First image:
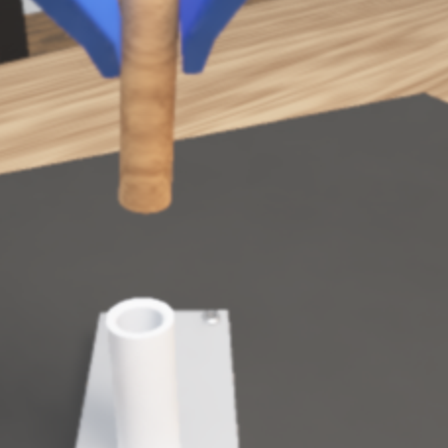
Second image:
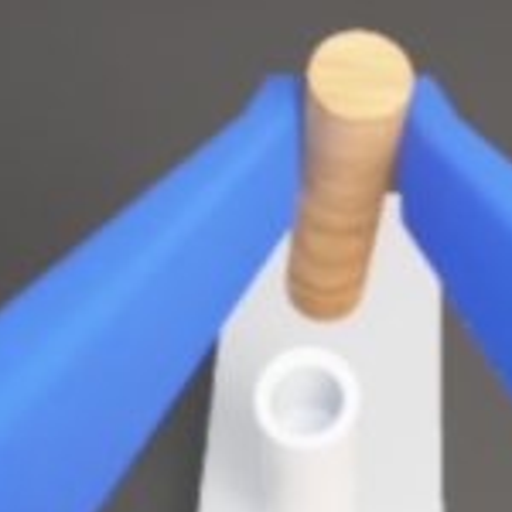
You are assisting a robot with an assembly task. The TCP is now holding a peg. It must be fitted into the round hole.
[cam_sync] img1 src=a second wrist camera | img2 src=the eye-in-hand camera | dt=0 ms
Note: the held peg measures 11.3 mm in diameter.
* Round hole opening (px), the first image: (139,317)
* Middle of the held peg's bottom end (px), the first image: (144,199)
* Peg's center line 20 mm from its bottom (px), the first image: (147,116)
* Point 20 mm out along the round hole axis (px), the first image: (134,242)
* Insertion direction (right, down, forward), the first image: [0.05, 0.90, 0.43]
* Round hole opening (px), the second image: (307,396)
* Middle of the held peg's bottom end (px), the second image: (324,283)
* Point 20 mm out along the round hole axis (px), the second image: (305,332)
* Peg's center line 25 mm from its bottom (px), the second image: (339,198)
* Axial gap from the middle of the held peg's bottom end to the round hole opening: 29.6 mm
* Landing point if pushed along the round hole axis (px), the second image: (325,382)
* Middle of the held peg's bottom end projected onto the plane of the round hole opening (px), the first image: (151,311)
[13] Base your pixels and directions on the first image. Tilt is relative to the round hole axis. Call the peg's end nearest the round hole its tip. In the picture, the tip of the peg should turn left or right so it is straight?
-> right
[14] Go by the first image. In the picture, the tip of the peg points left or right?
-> left
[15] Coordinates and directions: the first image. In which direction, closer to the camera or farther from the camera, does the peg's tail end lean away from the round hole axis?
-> Closer
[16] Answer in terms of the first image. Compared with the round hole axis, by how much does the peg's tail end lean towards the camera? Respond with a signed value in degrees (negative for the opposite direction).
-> 6
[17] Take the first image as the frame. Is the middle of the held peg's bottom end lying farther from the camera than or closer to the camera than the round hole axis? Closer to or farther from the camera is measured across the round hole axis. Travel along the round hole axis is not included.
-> Farther
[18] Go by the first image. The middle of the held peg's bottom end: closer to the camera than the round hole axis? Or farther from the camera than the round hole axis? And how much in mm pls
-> 2.1 mm farther
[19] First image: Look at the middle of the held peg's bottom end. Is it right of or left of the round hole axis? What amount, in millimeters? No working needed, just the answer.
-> 2.9 mm right
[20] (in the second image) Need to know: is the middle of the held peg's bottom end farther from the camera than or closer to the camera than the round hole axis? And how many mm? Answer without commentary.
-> 2.2 mm farther
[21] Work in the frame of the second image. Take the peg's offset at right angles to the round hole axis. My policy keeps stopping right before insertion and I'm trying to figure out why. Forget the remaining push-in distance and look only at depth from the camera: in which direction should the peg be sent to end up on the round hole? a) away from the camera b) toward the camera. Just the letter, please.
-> b
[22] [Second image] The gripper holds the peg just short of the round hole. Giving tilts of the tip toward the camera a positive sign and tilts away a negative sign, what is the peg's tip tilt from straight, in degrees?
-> -5°
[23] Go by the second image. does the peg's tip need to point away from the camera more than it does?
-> no
